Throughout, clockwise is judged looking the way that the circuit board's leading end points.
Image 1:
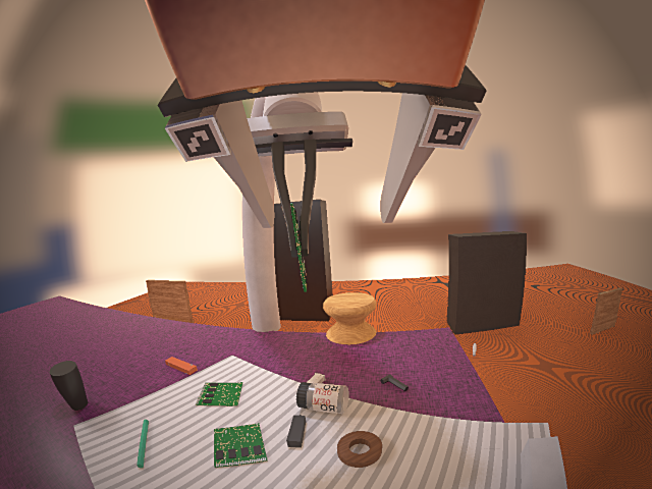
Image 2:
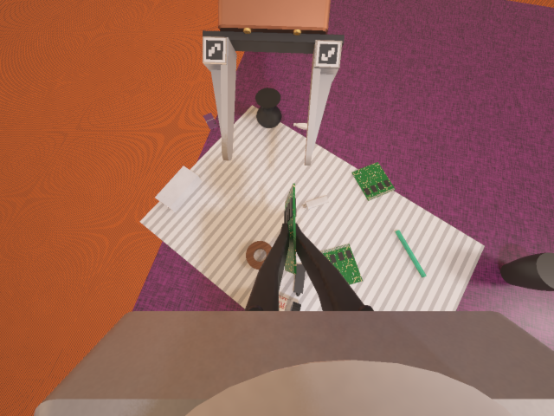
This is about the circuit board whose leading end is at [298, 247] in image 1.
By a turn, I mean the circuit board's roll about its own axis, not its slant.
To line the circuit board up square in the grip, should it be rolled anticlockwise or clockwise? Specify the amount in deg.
4° anticlockwise
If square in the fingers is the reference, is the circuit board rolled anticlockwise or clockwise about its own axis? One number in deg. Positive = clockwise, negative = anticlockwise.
4
